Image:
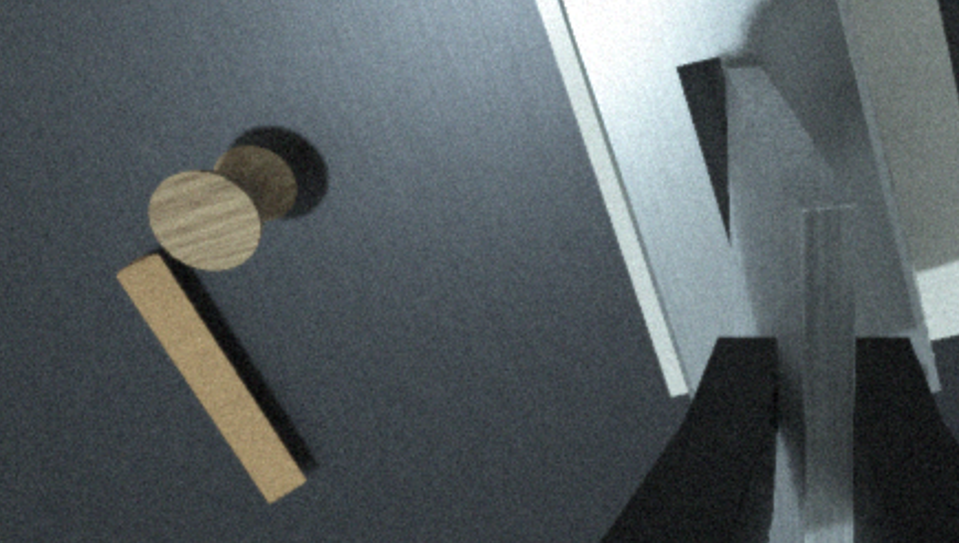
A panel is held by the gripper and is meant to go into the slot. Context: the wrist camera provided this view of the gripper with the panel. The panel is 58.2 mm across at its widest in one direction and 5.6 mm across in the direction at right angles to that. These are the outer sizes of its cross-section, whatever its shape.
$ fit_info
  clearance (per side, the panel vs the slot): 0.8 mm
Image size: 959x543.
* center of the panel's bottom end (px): [747, 237]
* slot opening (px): [745, 224]
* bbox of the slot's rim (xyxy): [675, 56, 808, 375]
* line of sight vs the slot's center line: 27 degrees
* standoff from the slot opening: 4.5 mm
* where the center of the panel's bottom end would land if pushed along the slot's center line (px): [748, 225]
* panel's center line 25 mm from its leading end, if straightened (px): [736, 323]
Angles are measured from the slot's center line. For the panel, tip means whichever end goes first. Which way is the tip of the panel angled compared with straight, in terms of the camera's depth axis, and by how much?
Away from the camera, 5°
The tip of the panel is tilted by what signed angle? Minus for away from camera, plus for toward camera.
-5°
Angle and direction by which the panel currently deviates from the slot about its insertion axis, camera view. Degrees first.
14° clockwise
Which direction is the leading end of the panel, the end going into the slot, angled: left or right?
left
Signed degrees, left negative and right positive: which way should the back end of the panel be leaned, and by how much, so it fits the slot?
-12°
